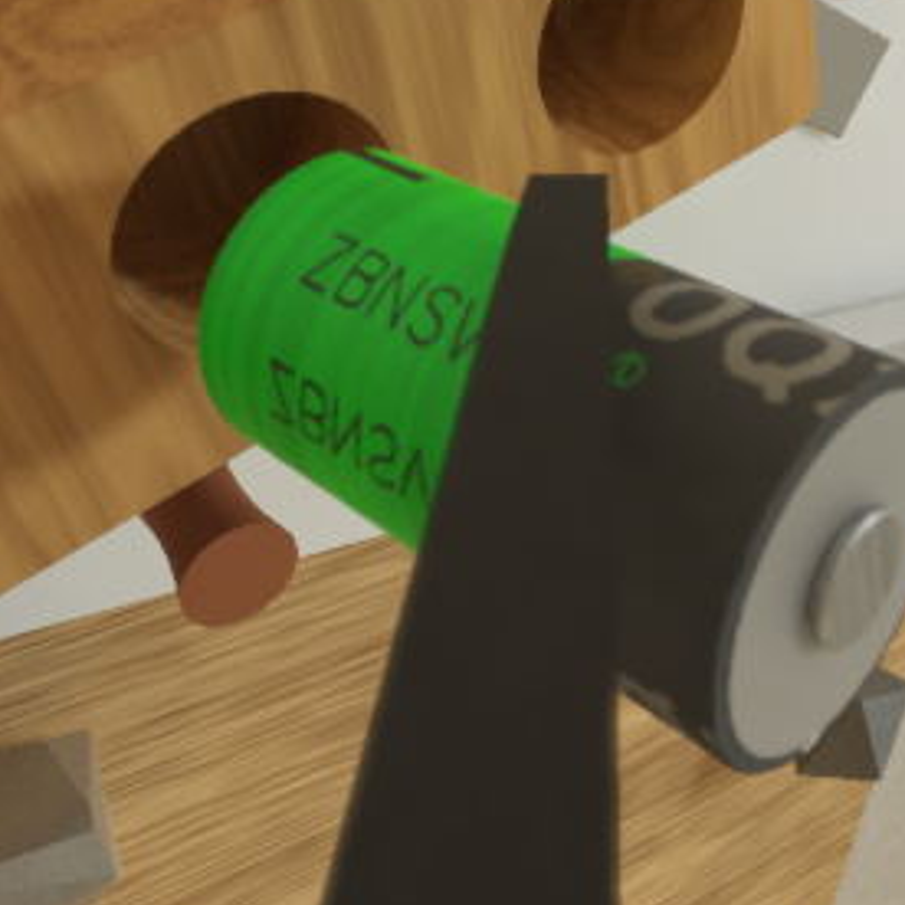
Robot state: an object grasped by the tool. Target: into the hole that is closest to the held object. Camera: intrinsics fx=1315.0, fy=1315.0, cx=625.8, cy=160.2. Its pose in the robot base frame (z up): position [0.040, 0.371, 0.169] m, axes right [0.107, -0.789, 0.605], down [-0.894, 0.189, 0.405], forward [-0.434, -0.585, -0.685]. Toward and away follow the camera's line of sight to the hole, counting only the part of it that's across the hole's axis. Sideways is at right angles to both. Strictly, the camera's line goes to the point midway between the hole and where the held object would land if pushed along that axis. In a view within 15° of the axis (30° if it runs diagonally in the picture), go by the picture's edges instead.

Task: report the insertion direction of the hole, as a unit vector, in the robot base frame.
[0.00, 0.00, -1.00]
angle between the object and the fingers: 49 deg
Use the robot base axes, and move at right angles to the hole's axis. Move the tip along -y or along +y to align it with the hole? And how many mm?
0.1 mm -y
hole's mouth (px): (264, 232)
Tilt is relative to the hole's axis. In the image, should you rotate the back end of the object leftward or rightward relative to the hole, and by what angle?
Leftward, 12°
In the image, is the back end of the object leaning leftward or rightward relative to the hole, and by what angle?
Rightward, 12°
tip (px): (334, 298)
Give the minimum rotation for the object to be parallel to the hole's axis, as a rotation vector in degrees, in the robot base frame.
[-11, -6, 0]
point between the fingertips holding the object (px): (573, 402)
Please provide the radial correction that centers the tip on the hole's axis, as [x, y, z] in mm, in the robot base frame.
[-1.0, -0.1, 0.0]
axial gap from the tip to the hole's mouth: 14.2 mm
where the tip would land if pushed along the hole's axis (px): (263, 223)
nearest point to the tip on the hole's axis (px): (335, 307)
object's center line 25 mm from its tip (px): (549, 413)
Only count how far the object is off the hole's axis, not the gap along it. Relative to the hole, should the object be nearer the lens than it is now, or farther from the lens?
Farther
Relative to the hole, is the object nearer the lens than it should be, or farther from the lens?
Nearer
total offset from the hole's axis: 1.0 mm
